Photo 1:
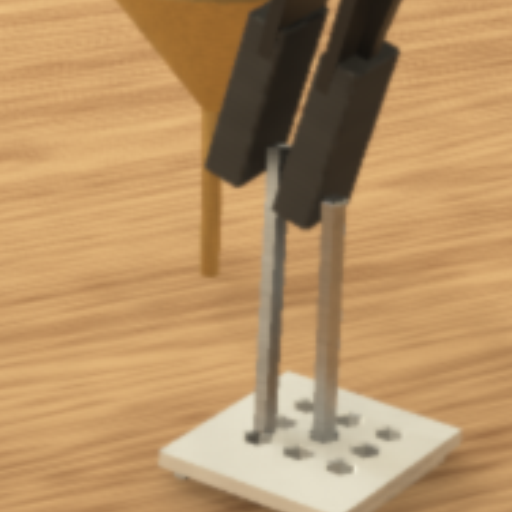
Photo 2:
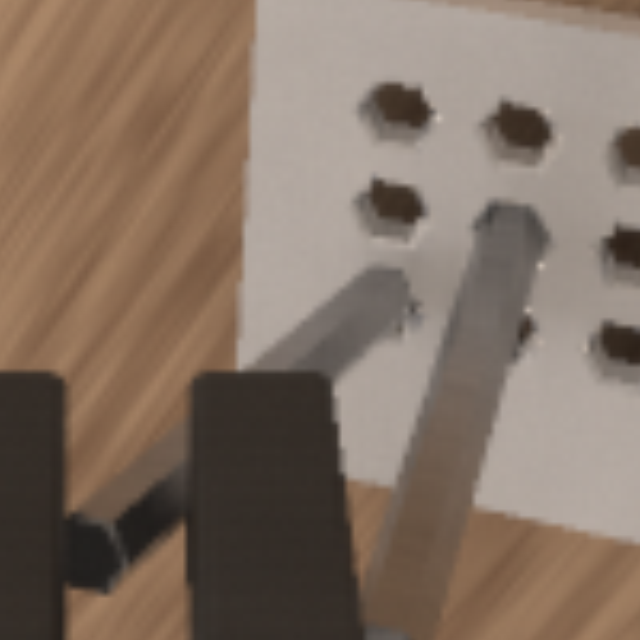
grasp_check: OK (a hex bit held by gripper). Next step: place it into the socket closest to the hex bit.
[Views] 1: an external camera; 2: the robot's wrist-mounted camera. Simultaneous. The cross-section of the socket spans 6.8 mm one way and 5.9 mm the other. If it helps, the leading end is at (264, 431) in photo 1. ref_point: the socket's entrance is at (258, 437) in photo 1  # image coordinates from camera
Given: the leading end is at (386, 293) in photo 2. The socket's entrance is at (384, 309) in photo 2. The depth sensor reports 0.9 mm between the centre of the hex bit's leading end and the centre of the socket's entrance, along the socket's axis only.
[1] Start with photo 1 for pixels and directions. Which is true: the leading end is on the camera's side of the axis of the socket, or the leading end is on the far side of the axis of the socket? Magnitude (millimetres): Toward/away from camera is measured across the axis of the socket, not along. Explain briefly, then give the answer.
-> Photo 1: leading end at (264, 431), socket at (258, 437)
Photo 2: leading end at (386, 293), socket at (384, 309)
Let g be the gap along the axis, d the offset away from photo 1's camera, and s the offset to the right in photo 1
s ≈ 1.4 mm
In photo 1 it looks 1.6 mm out along the axis: 0.88 g + 0.47 d = 1.6
In photo 2 it looks -1.3 mm out along the axis: 0.56 g - 0.55 d - 0.62 s = -1.3
Solving: g = 0.9 mm, d = 1.7 mm
=> far side, 1.7 mm

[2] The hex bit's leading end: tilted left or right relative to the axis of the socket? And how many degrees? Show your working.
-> Leading end at (264, 431)
50 mm back along its center line: (275, 214)
If it were straight, that would be at (271, 230)
The difference has a component of 4.1 px right
At about 4.48 px/mm, that's 4.1 / 4.48 = 0.9 mm
Its rear end leans asin(0.9 / 50) = 1° that way, so its leading end points left
=> left, 1°

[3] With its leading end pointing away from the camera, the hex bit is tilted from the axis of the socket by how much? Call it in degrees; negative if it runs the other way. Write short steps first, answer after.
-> If it were straight, the hex bit would be seen about 62° from end-on
It's seen about 78° from end-on
Its rear end leans 78 - 62 = 16° away from the camera, so its leading end points towards the camera
=> -16
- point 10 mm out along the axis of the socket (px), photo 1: (259, 398)
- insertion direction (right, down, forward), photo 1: [-0.01, 0.90, 0.44]
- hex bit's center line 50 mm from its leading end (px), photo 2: (177, 476)
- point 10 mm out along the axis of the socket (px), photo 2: (361, 368)
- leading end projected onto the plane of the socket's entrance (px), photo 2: (387, 289)
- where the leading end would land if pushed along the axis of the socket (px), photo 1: (264, 434)

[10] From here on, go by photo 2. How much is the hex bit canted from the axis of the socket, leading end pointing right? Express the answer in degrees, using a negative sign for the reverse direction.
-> +11

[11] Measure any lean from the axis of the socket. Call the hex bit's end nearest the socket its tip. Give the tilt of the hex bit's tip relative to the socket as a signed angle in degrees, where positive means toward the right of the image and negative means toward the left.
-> +11°
